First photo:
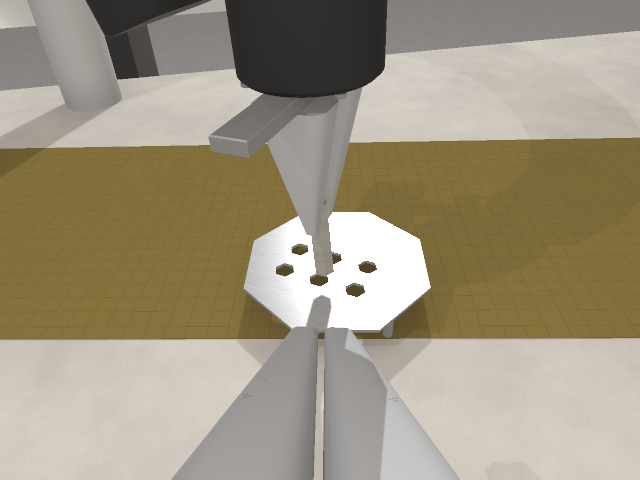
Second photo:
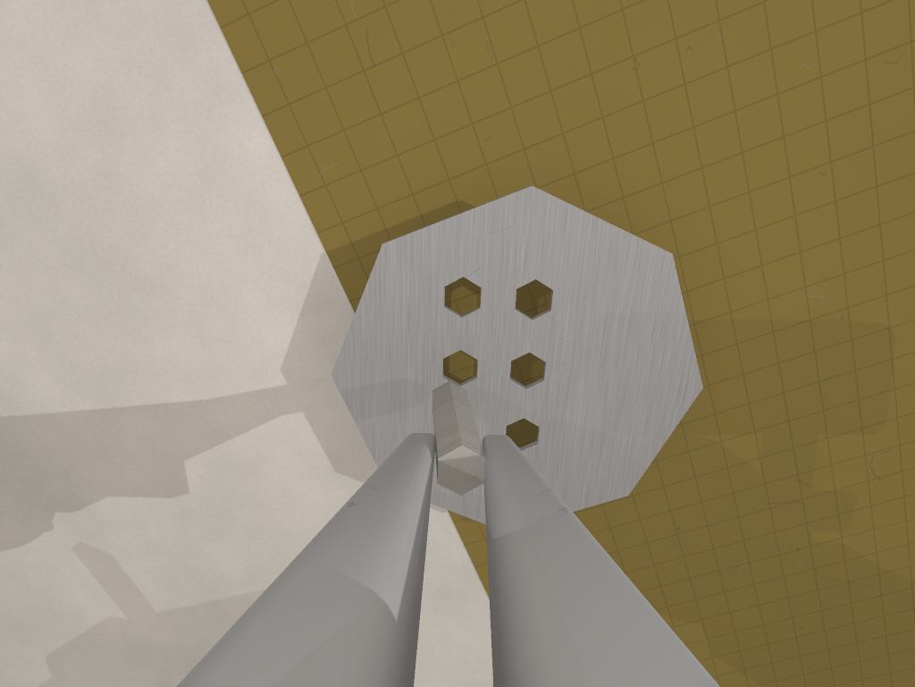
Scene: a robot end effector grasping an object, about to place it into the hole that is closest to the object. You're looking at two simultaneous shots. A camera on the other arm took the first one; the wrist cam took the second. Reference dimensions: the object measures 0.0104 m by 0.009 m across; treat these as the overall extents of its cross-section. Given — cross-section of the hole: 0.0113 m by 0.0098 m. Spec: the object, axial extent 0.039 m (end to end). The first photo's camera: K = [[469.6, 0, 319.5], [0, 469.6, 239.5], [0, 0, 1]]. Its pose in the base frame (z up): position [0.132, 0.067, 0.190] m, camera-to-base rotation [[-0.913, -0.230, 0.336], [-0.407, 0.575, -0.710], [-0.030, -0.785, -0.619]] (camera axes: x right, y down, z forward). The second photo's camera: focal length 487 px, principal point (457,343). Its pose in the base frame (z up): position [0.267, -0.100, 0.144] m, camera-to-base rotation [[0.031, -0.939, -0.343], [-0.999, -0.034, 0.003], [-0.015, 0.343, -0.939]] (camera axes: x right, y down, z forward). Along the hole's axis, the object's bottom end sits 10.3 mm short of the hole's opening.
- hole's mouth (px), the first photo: (319,279)
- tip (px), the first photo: (324,270)
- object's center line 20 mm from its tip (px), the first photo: (320,237)
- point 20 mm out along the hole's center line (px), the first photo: (317,250)
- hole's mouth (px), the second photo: (460,368)
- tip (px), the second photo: (449,399)
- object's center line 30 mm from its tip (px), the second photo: (457,449)
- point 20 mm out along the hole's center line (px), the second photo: (459,400)
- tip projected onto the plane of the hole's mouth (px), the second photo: (450,383)
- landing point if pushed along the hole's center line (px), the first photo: (325,284)

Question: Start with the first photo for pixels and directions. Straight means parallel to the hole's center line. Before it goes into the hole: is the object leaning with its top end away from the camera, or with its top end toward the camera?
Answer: away

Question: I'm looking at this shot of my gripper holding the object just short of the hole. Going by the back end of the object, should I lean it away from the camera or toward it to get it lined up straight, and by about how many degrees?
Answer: Toward the camera, 7°

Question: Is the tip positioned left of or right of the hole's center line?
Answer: right

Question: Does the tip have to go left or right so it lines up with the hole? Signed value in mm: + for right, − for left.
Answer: -3

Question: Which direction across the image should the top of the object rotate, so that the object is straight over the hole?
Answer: Right

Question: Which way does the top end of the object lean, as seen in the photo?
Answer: Left

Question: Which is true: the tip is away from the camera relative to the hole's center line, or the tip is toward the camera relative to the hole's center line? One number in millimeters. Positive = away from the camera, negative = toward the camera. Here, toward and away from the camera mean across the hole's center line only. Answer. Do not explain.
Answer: -4

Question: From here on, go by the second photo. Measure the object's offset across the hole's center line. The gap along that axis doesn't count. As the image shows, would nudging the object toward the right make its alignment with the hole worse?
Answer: No

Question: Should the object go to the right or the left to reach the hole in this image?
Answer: The right

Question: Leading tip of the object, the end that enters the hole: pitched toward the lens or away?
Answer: Away

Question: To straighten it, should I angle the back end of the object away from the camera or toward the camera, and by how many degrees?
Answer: Away from the camera, 7 degrees
